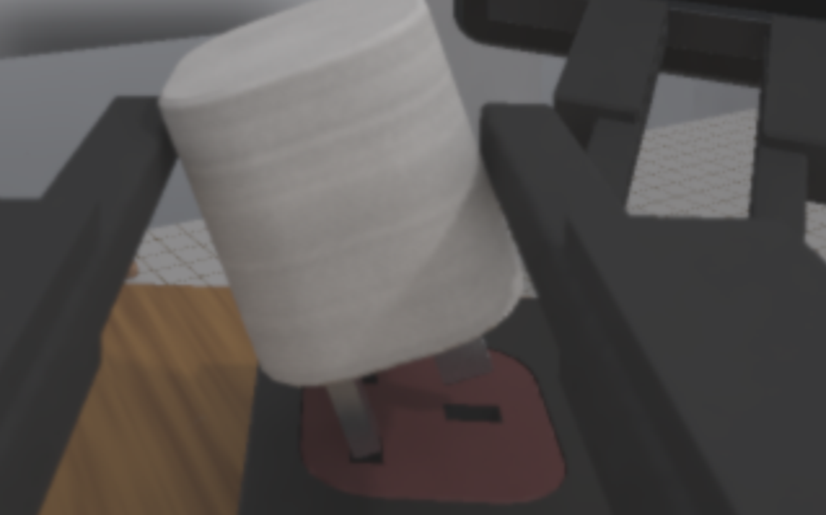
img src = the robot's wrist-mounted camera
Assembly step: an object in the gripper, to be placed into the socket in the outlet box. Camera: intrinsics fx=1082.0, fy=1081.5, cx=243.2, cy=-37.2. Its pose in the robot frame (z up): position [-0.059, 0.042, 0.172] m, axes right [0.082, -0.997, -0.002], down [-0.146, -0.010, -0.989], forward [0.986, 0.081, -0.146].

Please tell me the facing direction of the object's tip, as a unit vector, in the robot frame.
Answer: [0.00, -0.35, -0.94]
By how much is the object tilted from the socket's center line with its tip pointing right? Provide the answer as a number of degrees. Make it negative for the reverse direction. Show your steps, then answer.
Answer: Tip at (422, 387)
50 mm back along its center line: (314, 96)
If it were straight, that would be at (429, 78)
The difference has a component of 114.7 px left
At about 6.63 px/mm, that's 114.7 / 6.63 = 17.3 mm
Its rear end leans asin(17.3 / 50) = 20° that way, so its tip points right
Final answer: 20
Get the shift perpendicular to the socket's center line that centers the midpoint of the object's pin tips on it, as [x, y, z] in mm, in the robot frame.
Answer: [0.0, -0.4, 0.0]
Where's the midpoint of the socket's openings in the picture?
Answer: (424, 410)
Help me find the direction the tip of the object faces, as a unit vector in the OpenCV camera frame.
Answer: [0.35, 0.93, 0.11]
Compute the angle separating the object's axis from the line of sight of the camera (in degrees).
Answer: 61 degrees
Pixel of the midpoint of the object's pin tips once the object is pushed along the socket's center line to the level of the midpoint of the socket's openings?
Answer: (422, 410)
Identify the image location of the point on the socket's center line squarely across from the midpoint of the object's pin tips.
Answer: (425, 387)
